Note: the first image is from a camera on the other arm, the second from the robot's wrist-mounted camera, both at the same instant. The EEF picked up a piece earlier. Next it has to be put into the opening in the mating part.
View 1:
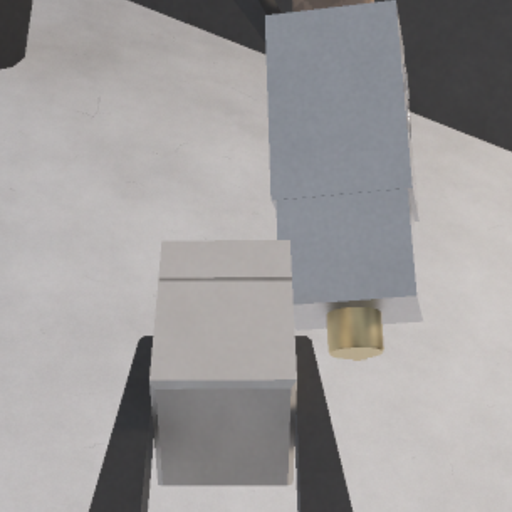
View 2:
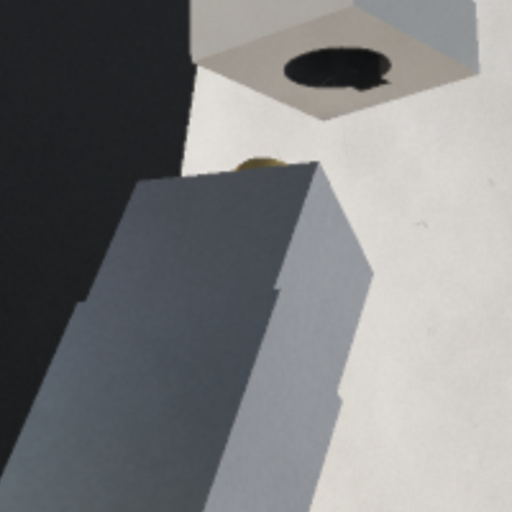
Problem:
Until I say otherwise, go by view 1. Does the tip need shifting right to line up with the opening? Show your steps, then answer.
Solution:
Tip at (356, 353), opening at (226, 293)
Gap along the axis ≈ 2.6 mm
Pushed straight in, it lands at (357, 367)
Its miss has a component of 127.0 px right
Scale that way ≈ 7.15 px/mm
Offset = 127.0 / 7.15 = 17.8 mm
Answer: no
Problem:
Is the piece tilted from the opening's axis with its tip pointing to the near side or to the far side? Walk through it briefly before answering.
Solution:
Tip at (356, 353)
50 mm back along its center line: (337, 50)
If it were straight, that would be at (333, 144)
The difference has a component of 115.2 px to the near side
At about 4.69 px/mm, that's 115.2 / 4.69 = 24.6 mm
Its back end leans asin(24.6 / 50) = 29° that way, so its tip points to the far side
Answer: far side
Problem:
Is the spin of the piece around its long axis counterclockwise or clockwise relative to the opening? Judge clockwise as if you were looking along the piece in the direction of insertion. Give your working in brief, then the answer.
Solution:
Across its tip, its midline runs from (330, 355) to (382, 351)
Matched to the opening, that would run from (329, 353) to (382, 352)
So it's rolled about 12° clockwise
Answer: clockwise
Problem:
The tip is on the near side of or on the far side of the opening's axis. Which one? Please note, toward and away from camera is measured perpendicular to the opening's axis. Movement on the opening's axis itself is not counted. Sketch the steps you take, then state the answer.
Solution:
View 1: tip at (356, 353), opening at (226, 293)
View 2: tip at (271, 185), opening at (337, 68)
Let g be the gap along the axis, d the offset away from view 1's camera, and s the offset to the right in view 1
s ≈ 17.8 mm
In view 1 it looks -8.4 mm out along the axis: 0.71 g - 0.7 d + 0.06 s = -8.4
In view 2 it looks 11.2 mm out along the axis: 0.92 g + 0.33 d + 0.2 s = 11.2
Solving: g = 2.5 mm, d = 16.1 mm
Answer: far side
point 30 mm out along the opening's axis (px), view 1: (229, 156)
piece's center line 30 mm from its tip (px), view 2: (184, 420)
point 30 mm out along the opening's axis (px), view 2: (349, 406)
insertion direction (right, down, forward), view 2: [0.00, -0.97, 0.22]
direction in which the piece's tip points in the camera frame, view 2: [0.31, -0.77, 0.56]
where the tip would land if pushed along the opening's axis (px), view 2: (270, 160)
